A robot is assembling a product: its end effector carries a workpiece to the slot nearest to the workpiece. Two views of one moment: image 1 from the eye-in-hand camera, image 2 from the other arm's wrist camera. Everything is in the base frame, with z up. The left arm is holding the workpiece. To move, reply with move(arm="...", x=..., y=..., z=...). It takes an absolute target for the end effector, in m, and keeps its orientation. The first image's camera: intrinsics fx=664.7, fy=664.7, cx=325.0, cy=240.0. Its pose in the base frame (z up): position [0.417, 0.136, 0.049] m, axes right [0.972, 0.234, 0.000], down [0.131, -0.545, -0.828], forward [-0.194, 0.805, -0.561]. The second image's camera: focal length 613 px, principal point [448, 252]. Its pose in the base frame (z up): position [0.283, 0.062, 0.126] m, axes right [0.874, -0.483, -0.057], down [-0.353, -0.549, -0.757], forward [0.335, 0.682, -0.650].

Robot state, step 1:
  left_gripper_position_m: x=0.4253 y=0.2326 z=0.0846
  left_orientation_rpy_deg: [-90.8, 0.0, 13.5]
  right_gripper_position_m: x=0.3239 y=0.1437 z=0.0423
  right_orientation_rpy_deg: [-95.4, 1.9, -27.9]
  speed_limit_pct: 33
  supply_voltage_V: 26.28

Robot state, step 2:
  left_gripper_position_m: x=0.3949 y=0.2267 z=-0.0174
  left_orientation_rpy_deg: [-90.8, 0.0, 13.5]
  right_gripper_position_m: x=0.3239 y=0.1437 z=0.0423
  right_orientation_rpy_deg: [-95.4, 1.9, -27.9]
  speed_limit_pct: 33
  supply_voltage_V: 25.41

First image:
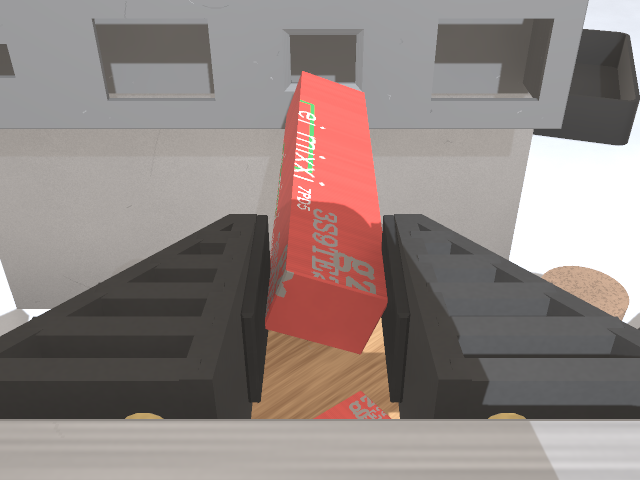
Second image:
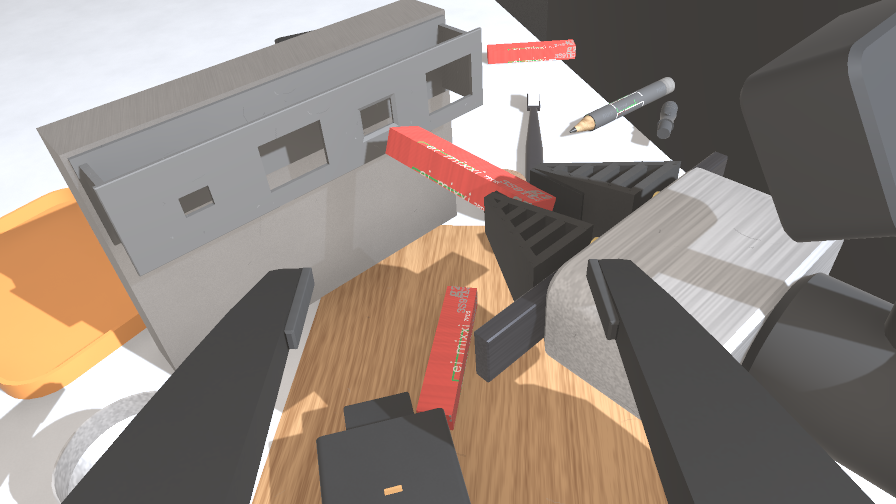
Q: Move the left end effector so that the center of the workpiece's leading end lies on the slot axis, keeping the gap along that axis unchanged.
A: move(arm="left", x=0.3943, y=0.2266, z=-0.0115)
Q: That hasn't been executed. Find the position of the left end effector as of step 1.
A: x=0.4253 y=0.2326 z=0.0846
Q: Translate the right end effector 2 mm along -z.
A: move(arm="right", x=0.3239, y=0.1437, z=0.0403)
